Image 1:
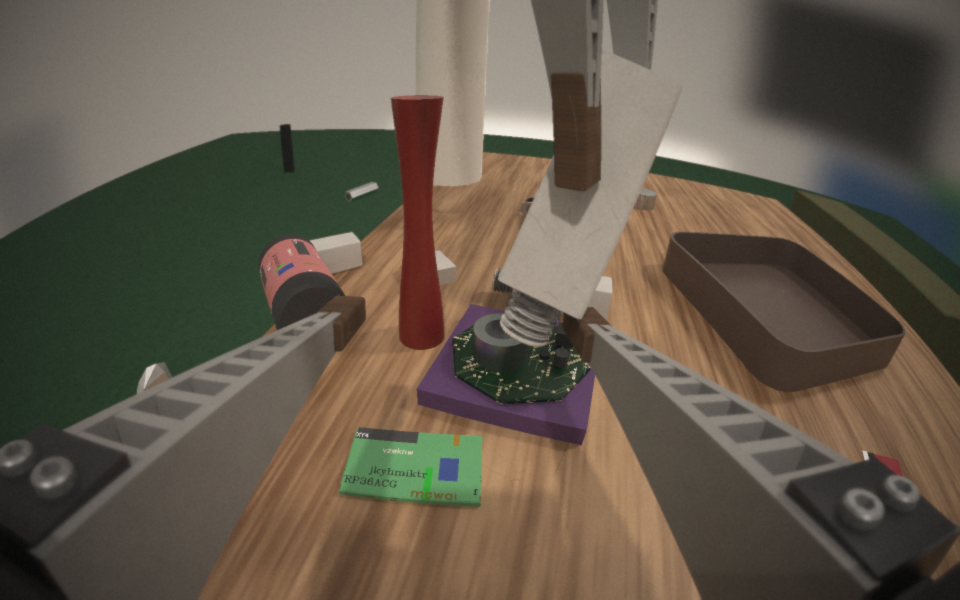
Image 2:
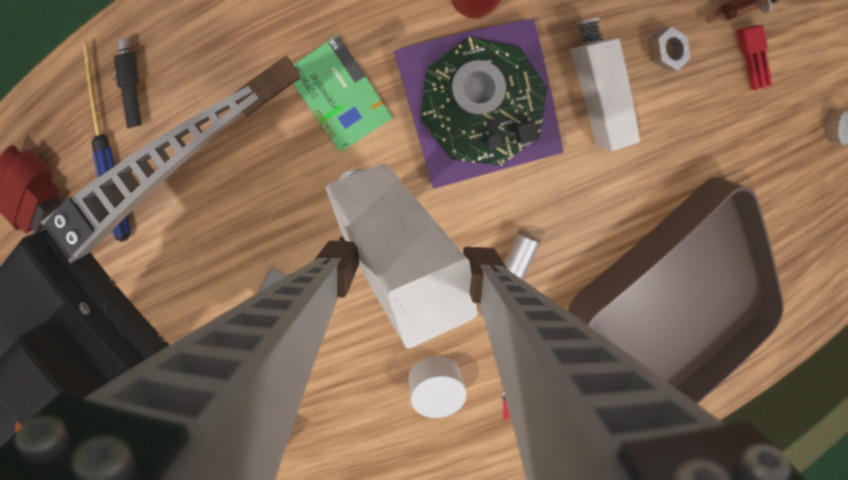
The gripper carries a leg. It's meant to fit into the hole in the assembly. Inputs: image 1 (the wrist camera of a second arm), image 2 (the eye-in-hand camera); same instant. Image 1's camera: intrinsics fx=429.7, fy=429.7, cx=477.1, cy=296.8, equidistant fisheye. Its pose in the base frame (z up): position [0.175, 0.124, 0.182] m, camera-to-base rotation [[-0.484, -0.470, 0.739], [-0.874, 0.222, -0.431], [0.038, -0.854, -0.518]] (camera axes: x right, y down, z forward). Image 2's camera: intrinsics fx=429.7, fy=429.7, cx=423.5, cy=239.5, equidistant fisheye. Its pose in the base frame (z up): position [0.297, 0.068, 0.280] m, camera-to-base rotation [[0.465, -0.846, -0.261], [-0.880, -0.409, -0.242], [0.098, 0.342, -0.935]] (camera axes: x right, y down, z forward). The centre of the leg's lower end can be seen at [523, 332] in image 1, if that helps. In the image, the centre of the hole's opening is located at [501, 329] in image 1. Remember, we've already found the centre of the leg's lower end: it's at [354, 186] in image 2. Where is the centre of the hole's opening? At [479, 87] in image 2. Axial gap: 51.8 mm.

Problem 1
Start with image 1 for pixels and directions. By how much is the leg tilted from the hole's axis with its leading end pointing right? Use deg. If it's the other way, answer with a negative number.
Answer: -18
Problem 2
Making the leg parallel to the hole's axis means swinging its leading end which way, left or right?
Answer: Right
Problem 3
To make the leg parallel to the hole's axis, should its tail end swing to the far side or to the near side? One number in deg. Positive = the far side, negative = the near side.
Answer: -11
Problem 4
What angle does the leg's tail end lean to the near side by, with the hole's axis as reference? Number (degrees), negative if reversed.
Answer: -11
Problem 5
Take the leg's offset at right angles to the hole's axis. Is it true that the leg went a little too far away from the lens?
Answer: No
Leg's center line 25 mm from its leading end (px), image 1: [559, 257]
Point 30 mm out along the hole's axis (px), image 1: [506, 276]
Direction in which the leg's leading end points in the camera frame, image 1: [-0.36, 0.86, 0.35]
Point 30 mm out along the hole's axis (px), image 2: [494, 87]
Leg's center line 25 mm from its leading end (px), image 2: [372, 212]
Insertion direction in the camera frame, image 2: [-0.10, -0.34, 0.93]
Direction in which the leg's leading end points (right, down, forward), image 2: [-0.40, -0.49, 0.78]
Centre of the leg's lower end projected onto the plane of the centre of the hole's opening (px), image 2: [360, 164]
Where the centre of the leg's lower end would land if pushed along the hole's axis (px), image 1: [508, 444]
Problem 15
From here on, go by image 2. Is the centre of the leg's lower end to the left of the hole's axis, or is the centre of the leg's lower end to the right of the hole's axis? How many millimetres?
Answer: Left, 62.8 mm
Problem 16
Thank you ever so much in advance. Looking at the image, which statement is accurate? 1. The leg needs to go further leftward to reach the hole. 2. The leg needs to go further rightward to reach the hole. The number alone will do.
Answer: 2
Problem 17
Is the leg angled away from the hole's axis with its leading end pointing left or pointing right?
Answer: Left
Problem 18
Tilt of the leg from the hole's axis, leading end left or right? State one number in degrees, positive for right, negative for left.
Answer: -18
